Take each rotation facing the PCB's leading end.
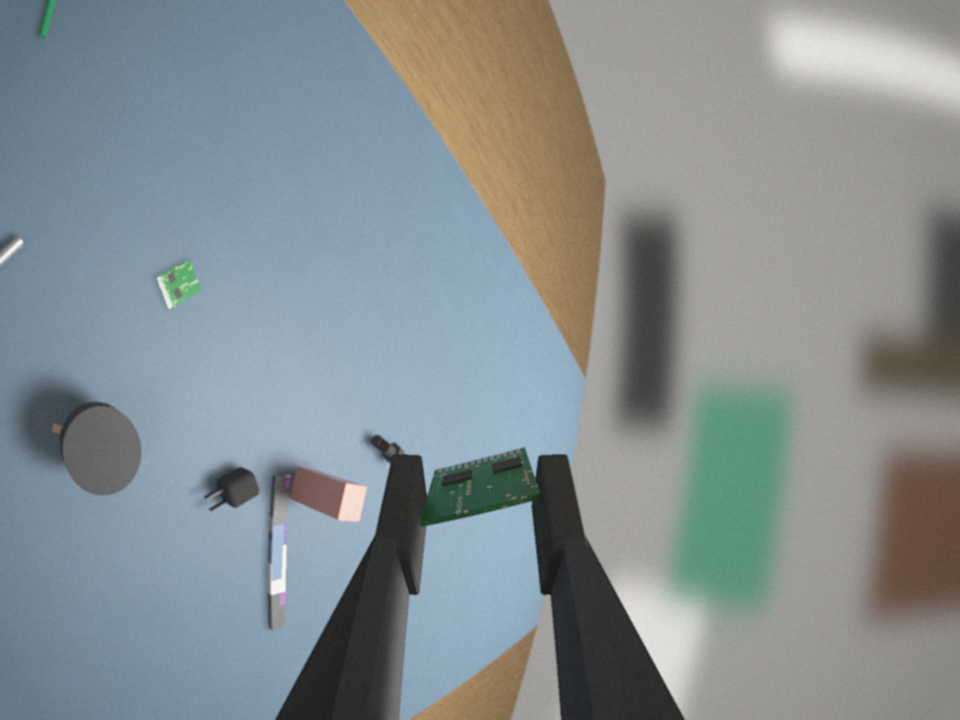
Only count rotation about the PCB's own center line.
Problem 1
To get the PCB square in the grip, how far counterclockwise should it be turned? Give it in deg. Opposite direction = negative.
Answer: 15
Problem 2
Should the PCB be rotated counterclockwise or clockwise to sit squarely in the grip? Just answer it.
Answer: Counterclockwise
